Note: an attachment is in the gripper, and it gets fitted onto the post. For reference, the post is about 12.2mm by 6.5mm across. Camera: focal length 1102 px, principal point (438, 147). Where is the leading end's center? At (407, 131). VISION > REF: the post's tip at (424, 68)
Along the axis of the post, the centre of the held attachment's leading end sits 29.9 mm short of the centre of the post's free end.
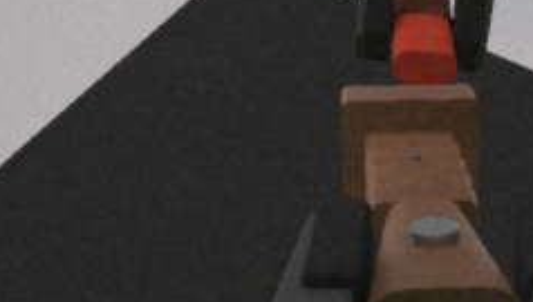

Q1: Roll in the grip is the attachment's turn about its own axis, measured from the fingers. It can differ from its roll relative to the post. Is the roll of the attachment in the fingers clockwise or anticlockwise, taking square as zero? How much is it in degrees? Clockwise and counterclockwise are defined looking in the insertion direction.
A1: 0°
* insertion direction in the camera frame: [-0.03, -0.33, 0.94]
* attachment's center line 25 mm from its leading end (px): (416, 176)
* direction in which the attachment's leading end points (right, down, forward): [-0.08, -0.27, 0.96]
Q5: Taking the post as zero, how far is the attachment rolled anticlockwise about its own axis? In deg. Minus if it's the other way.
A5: 5
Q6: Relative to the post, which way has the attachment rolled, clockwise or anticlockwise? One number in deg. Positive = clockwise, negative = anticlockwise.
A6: -5
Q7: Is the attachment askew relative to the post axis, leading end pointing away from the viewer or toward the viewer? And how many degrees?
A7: away, 4°
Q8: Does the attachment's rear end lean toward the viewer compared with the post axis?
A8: yes
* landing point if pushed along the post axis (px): (407, 80)
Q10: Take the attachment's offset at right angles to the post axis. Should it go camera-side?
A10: Yes.
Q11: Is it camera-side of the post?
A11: No.
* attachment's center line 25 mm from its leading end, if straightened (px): (407, 187)
